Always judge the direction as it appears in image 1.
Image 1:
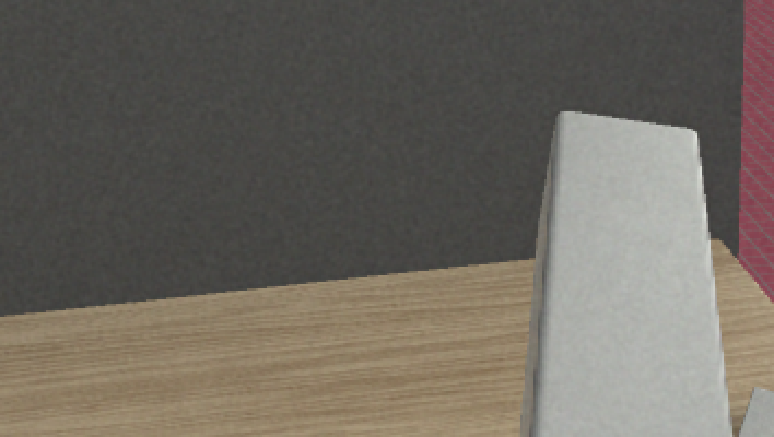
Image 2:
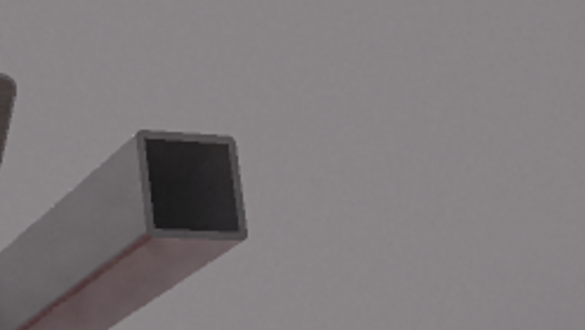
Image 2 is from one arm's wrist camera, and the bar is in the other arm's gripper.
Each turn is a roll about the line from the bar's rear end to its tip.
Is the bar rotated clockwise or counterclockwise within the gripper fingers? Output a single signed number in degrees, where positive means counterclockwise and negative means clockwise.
-9.3
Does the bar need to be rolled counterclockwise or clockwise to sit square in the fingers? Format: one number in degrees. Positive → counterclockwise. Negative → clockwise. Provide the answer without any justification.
9.3
